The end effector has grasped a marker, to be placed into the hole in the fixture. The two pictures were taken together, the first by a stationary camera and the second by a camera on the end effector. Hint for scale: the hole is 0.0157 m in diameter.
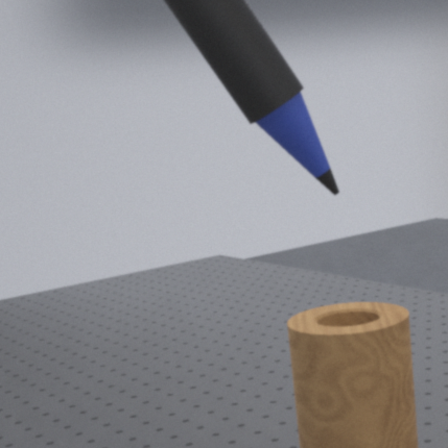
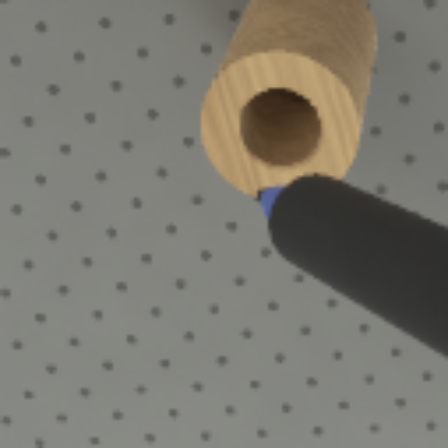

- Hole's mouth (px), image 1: [348, 317]
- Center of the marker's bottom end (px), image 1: [336, 193]
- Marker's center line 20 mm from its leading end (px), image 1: [289, 123]
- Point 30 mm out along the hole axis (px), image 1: [337, 197]
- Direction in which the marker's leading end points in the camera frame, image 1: [0.53, 0.79, 0.31]
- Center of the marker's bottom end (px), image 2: [260, 193]
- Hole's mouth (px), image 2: [280, 128]
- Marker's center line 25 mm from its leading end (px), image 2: [314, 221]
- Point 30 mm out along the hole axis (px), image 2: [260, 191]
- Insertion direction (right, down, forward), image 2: [0.04, -0.48, 0.87]
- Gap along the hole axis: 31 mm
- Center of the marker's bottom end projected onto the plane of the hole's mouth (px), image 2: [281, 129]
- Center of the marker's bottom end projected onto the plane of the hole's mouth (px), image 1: [347, 317]
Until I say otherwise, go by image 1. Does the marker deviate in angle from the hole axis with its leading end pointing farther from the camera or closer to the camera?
Farther
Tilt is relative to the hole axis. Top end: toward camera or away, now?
toward
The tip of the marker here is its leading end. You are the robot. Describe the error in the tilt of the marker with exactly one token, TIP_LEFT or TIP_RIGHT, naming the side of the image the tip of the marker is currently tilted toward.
TIP_RIGHT
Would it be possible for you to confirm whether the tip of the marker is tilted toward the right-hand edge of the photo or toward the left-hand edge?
It is tilted toward the right-hand edge.
